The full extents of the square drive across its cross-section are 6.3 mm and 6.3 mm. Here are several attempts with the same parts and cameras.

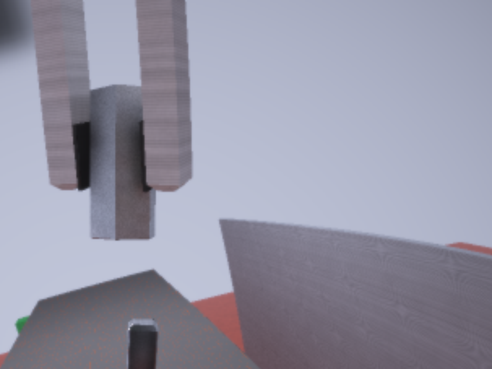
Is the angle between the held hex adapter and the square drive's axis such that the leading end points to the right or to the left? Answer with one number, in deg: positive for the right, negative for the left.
1

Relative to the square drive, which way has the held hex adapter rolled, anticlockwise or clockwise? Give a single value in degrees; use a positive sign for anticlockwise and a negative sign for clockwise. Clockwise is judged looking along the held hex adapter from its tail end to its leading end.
-11

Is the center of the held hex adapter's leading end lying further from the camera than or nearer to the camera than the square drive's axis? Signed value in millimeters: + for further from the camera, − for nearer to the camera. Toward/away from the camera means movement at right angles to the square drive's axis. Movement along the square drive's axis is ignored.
5.7

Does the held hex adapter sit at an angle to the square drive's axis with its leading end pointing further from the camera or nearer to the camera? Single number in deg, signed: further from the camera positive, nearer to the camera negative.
-1

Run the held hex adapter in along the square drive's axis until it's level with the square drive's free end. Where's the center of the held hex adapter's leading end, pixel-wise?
(120, 314)

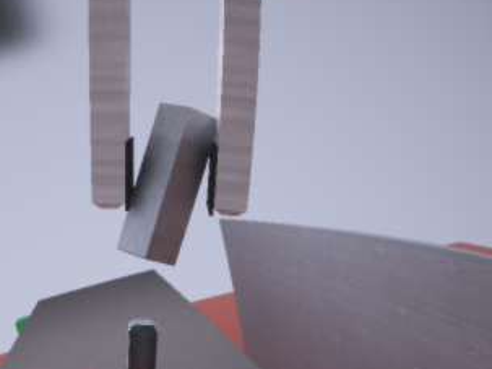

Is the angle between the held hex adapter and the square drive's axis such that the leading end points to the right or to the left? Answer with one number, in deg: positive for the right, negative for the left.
-14

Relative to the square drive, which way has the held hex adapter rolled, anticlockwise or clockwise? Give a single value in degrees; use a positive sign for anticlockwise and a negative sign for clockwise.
-5

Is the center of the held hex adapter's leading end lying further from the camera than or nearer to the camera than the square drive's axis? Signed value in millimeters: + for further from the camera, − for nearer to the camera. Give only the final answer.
4.4

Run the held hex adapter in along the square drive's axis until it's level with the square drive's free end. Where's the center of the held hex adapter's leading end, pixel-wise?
(143, 316)
